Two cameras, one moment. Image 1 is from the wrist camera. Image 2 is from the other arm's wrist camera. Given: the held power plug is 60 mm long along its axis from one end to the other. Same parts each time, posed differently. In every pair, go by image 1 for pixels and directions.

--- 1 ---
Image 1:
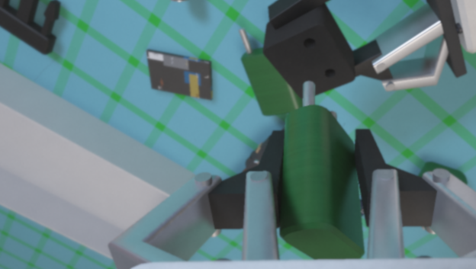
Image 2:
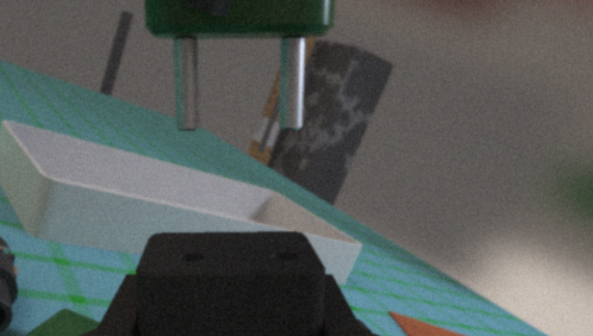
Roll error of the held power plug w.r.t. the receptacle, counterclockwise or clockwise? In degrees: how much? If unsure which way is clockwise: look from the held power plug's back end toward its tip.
0°
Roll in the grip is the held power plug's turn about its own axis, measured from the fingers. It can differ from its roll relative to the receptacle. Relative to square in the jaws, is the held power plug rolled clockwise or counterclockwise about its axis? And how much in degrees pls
counterclockwise, 27°
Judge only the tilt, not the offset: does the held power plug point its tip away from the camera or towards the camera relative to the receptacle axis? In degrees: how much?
0°
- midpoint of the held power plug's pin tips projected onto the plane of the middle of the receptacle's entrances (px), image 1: [320, 58]
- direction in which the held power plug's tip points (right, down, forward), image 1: [-0.02, -0.79, 0.62]

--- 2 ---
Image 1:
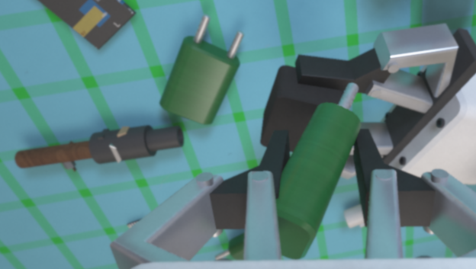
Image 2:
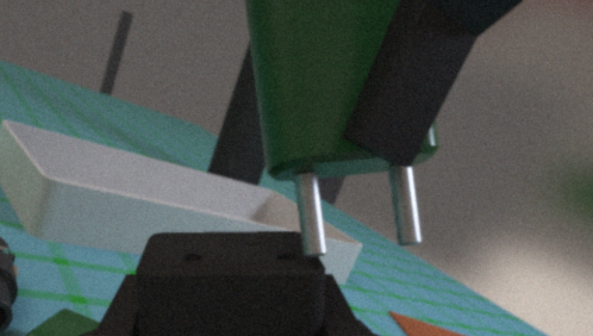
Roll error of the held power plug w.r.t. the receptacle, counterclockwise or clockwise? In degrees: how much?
counterclockwise, 8°
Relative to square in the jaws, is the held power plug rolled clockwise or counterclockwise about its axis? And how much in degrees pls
clockwise, 12°
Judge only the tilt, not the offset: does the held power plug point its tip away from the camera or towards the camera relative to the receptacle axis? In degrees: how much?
away, 2°
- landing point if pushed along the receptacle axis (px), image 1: [346, 97]
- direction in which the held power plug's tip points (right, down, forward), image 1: [0.36, -0.72, 0.59]

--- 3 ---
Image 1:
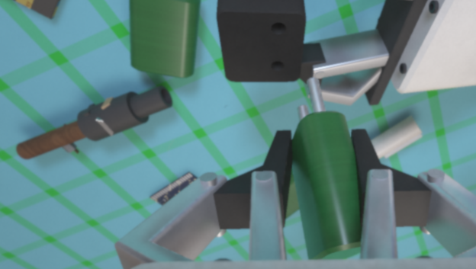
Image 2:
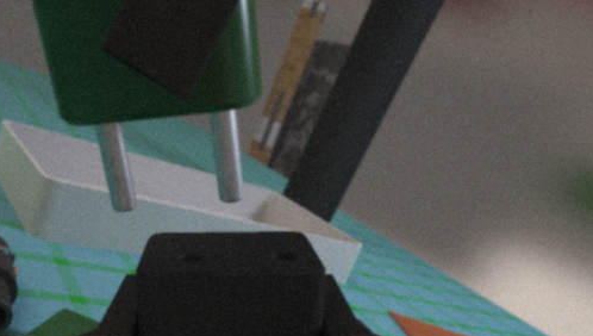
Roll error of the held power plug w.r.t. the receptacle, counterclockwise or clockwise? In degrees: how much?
clockwise, 6°
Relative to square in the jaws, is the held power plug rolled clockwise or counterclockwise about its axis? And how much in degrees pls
clockwise, 14°
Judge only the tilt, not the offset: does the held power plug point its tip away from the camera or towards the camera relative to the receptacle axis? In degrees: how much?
towards, 7°
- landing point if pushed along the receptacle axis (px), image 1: [304, 68]
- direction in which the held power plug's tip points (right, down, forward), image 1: [-0.20, -0.89, 0.41]

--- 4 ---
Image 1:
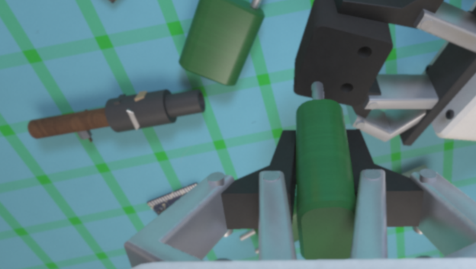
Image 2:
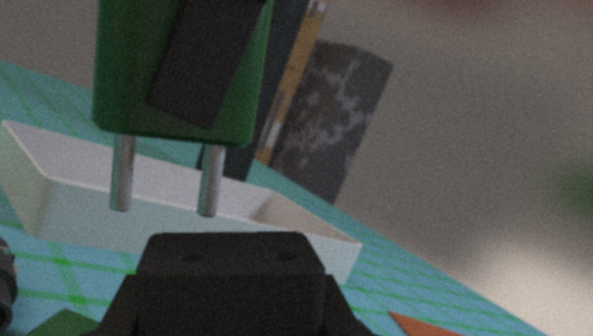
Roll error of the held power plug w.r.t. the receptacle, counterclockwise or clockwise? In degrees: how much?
counterclockwise, 18°
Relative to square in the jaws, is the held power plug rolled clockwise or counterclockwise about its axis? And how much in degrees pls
0°
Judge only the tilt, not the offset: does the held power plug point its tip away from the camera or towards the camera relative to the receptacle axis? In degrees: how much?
away, 8°
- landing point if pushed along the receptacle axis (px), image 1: [317, 92]
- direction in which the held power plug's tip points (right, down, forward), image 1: [-0.05, -0.69, 0.73]

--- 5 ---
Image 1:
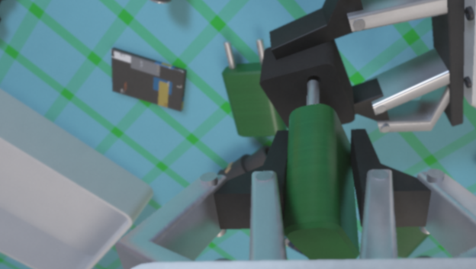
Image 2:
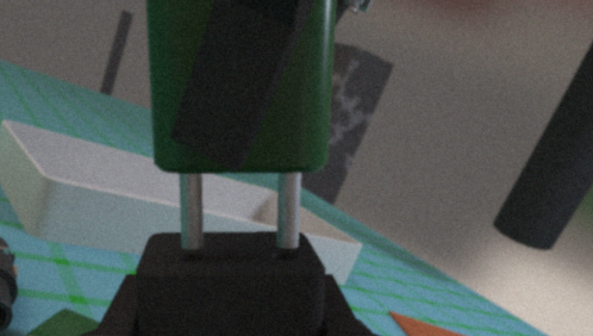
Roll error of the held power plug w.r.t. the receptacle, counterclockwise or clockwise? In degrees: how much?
0°
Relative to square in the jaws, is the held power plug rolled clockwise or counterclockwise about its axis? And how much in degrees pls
counterclockwise, 18°
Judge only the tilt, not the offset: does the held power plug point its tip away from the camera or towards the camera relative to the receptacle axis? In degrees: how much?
0°
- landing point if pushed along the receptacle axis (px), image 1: [321, 96]
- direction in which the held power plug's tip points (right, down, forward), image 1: [-0.01, -0.78, 0.62]
